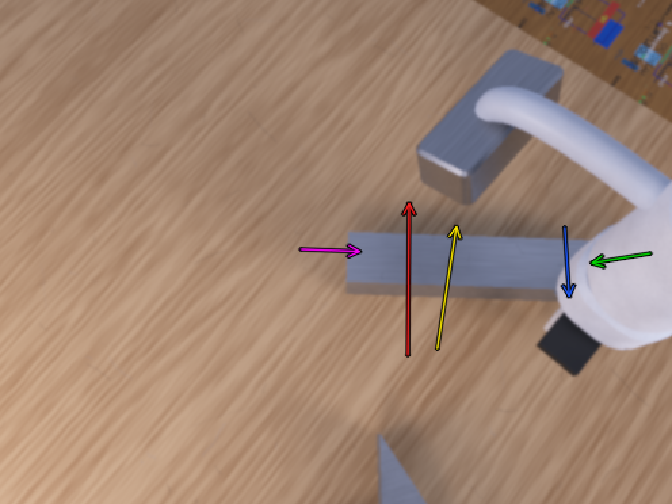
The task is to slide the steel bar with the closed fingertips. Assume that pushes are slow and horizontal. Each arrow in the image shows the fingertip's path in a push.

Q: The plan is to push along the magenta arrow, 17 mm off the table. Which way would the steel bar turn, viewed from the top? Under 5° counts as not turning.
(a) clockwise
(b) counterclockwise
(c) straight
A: c
